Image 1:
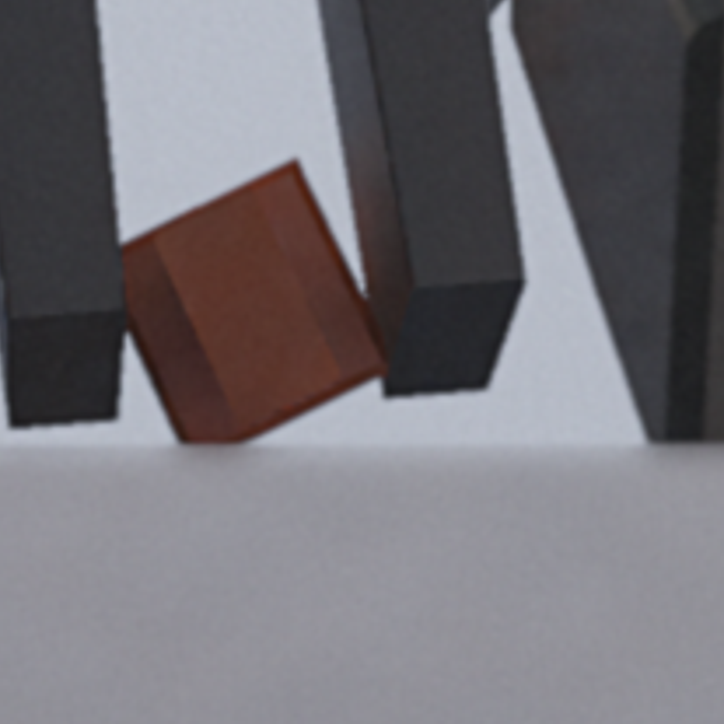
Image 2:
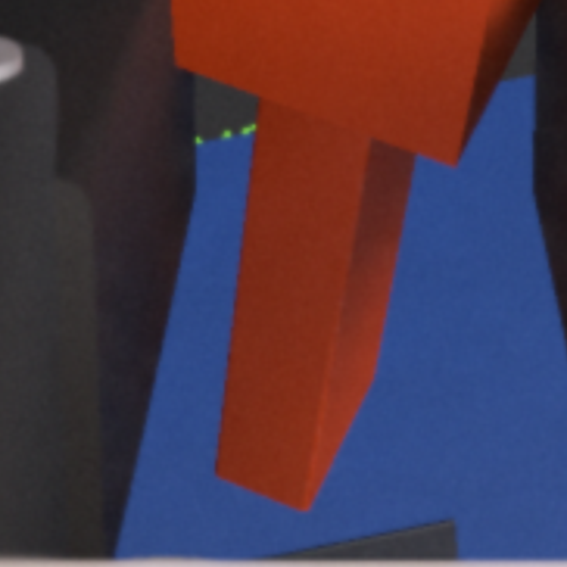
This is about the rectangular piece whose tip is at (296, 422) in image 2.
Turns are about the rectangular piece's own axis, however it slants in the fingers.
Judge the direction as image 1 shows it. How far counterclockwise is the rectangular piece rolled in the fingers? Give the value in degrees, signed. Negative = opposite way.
+21
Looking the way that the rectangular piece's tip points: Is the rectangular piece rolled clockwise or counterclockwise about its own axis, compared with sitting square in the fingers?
clockwise
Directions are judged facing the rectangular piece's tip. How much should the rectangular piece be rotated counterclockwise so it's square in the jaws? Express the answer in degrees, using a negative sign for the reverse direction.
-21
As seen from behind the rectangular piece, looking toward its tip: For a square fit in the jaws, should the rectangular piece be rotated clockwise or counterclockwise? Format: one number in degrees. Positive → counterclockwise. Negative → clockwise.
+21
